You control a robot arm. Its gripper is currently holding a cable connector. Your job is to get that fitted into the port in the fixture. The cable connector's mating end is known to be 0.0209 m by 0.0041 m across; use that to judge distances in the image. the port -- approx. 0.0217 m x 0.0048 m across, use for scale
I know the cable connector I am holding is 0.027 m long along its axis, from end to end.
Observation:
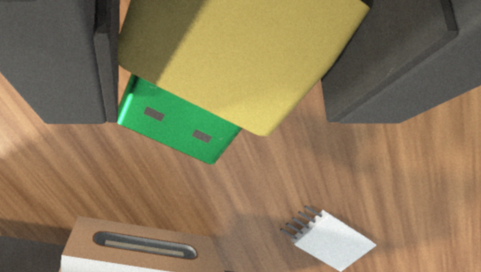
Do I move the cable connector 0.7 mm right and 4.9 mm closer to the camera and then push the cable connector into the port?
No. Tilt the cable connector's tail end 17° left and 13° farther from the camera, pivoting on its leading end. Then make that move, and guide it straight in.
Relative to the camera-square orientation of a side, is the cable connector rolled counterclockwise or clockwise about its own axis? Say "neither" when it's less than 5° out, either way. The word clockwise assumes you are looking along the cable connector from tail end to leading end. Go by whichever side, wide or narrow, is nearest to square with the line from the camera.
counterclockwise
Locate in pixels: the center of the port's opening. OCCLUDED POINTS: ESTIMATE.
[145, 245]
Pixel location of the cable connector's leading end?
[166, 140]
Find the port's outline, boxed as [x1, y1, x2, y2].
[92, 230, 197, 260]
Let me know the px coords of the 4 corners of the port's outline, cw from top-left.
[96, 230], [193, 246], [197, 260], [92, 243]
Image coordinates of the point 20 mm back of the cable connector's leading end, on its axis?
[238, 16]
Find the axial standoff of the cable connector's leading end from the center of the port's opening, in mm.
20.7 mm
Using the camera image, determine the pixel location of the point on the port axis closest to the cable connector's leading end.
[168, 147]
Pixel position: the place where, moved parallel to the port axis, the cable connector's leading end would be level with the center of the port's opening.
[145, 231]
